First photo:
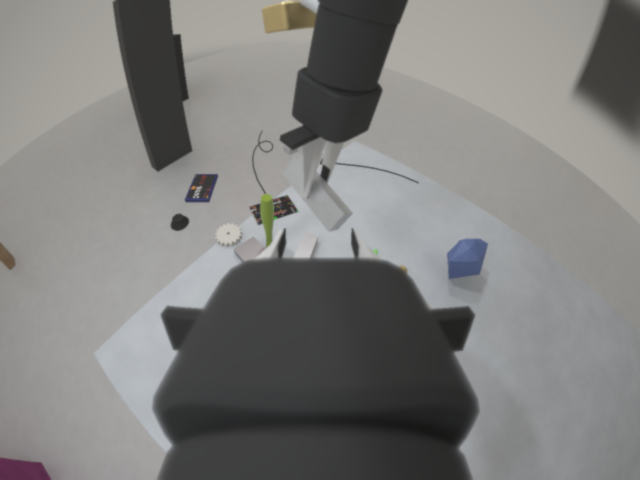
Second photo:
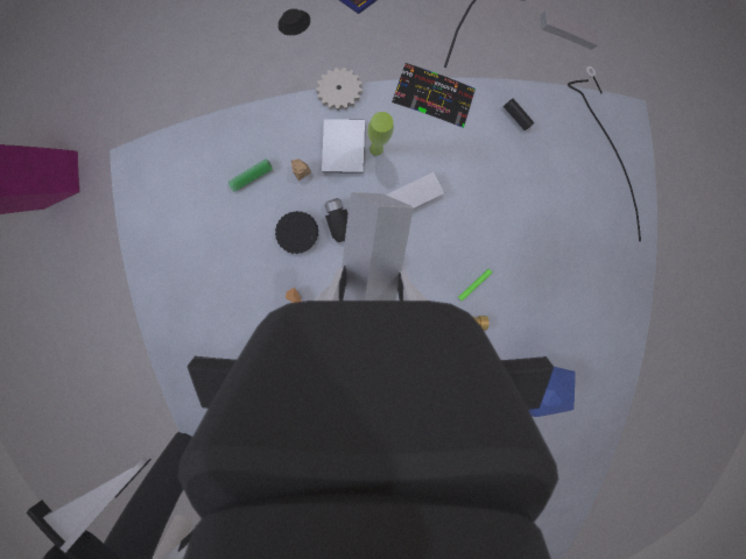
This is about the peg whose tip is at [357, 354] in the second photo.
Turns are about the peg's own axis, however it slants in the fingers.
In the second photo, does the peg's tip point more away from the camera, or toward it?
away

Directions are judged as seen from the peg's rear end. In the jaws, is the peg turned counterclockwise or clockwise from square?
counterclockwise

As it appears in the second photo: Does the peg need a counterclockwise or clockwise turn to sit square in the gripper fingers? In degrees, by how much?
30° clockwise

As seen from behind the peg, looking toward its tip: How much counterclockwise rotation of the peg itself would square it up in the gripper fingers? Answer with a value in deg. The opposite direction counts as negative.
-30
